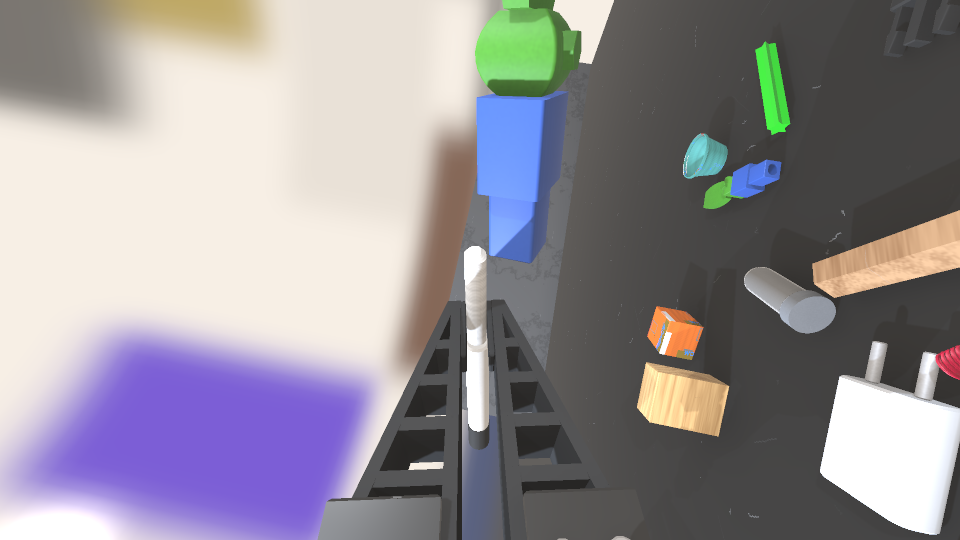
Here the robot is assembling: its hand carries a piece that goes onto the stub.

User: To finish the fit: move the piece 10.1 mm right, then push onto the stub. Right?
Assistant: No. That move goes the wrong way. Tilt the piece's tail end 5 degrees toward the camera, pivoting on its leading end. Twist it 26 degrees counterclockwise, as seen from its tail end. Move the piece 10.1 mm left. Then push it straight on.
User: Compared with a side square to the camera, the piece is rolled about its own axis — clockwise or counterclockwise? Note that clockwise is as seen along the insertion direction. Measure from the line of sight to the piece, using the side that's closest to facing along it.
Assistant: clockwise
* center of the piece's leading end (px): [518, 248]
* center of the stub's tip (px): [475, 250]
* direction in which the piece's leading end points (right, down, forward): [0.01, 0.87, 0.50]
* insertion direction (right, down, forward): [0.01, 0.83, 0.56]
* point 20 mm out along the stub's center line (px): [473, 167]
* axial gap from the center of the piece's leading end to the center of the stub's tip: 0.7 mm
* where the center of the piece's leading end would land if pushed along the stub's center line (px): [518, 251]
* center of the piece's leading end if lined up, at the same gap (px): [474, 248]
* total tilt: 5 degrees
